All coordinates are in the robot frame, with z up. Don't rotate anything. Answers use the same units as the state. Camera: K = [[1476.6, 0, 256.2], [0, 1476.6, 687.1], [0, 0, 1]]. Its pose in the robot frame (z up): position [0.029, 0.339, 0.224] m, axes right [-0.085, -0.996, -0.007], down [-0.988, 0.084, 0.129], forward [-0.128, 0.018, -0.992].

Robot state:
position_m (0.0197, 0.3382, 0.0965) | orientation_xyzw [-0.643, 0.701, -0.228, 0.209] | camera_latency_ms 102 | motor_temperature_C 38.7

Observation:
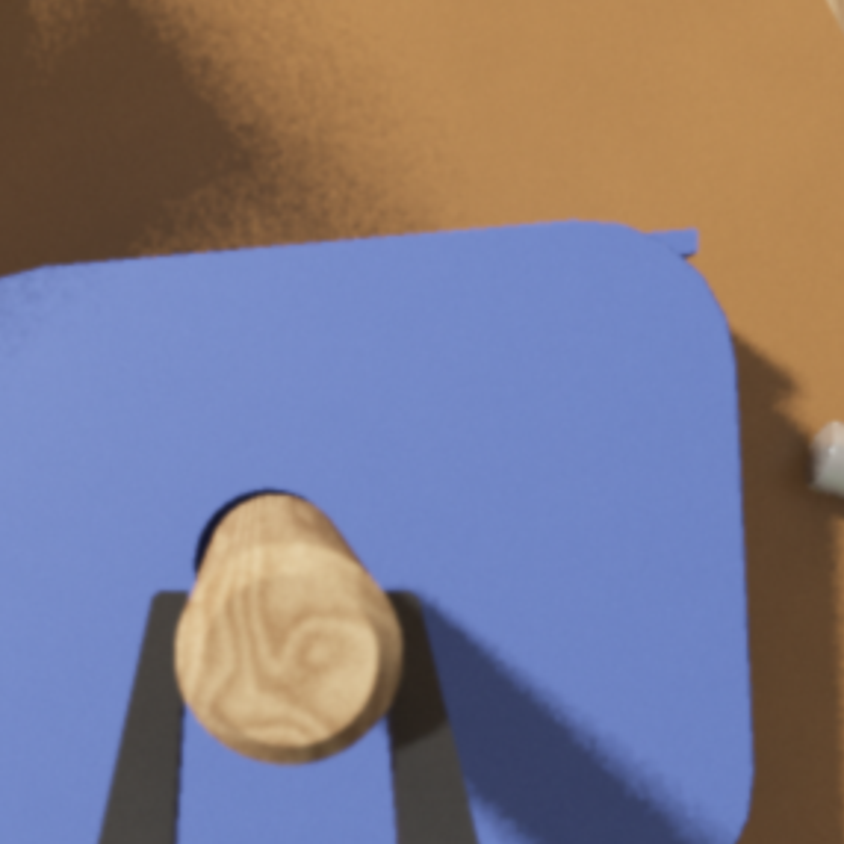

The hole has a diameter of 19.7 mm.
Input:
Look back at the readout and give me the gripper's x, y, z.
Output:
(0.0197, 0.3382, 0.0965)
